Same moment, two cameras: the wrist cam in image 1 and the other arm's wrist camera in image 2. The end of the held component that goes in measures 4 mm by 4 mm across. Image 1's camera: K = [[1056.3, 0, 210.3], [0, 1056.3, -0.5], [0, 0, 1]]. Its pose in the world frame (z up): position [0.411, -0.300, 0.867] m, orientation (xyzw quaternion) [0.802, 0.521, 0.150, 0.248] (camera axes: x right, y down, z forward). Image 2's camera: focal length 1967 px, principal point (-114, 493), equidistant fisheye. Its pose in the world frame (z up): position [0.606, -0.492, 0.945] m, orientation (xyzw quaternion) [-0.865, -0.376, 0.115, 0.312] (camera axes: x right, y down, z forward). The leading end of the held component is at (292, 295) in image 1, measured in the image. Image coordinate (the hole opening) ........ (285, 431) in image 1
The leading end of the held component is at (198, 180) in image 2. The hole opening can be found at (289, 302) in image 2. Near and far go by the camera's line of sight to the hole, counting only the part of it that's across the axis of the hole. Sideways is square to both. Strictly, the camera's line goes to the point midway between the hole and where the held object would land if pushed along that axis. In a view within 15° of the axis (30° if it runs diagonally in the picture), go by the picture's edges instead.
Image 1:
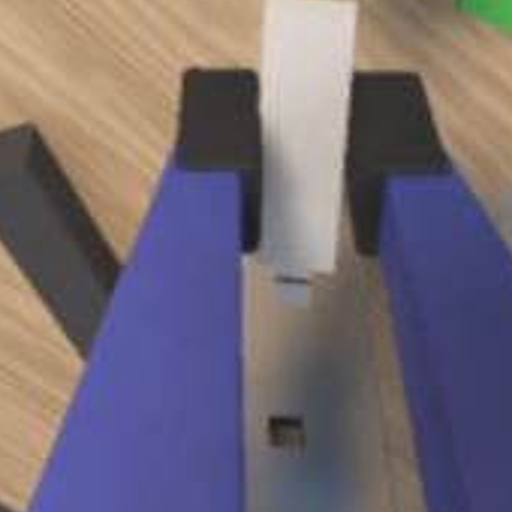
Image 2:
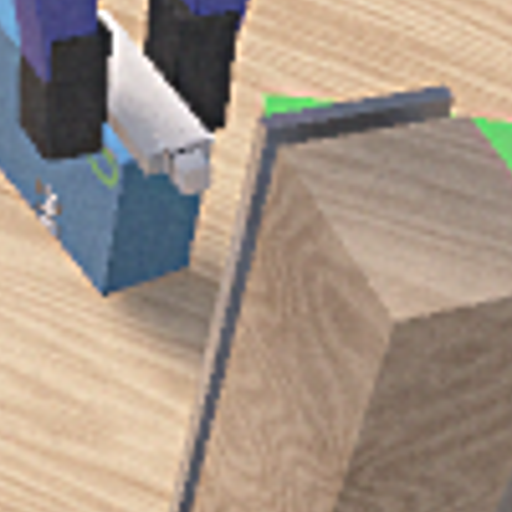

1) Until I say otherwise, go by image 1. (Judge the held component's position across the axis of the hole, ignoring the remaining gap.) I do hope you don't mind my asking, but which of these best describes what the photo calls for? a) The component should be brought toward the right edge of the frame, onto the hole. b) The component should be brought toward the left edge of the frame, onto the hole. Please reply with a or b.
a
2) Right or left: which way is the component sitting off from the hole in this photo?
left
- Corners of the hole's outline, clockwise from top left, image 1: (268, 415), (302, 416), (304, 447), (269, 446)
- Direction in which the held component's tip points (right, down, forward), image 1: [-0.01, 0.89, 0.45]
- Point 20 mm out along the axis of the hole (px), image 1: (296, 331)
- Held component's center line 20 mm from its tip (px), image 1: (301, 157)
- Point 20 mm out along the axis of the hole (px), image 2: (218, 191)
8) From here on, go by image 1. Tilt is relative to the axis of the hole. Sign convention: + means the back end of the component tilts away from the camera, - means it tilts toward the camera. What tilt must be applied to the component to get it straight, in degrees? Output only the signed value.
-7
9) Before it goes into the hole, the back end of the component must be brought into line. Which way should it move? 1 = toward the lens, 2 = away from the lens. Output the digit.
1
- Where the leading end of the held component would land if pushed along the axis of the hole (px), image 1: (280, 419)
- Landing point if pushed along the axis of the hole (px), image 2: (281, 314)
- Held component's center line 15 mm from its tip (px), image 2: (148, 116)
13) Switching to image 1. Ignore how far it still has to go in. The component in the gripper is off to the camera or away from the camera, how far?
Away from the camera, 2 mm.
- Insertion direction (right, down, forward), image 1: [-0.02, 0.83, 0.56]
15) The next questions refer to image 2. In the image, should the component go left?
No
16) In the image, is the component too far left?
Yes
